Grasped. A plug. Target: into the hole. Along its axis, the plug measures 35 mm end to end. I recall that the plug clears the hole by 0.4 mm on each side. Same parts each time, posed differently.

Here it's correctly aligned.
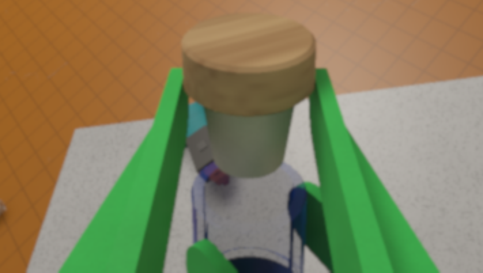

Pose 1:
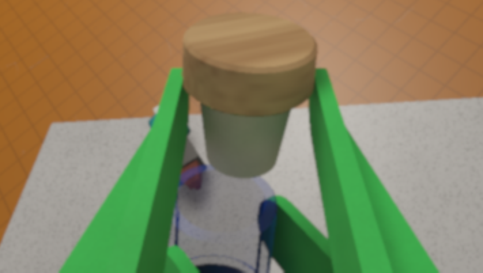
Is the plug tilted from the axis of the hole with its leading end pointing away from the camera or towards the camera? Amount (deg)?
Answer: 0 degrees
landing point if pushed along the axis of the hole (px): [237, 206]

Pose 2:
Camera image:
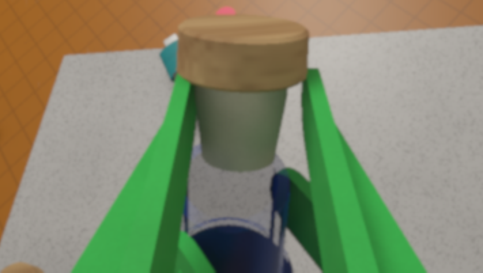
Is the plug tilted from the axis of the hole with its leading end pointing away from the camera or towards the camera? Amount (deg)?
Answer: towards, 22 degrees
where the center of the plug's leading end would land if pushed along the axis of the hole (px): [237, 175]
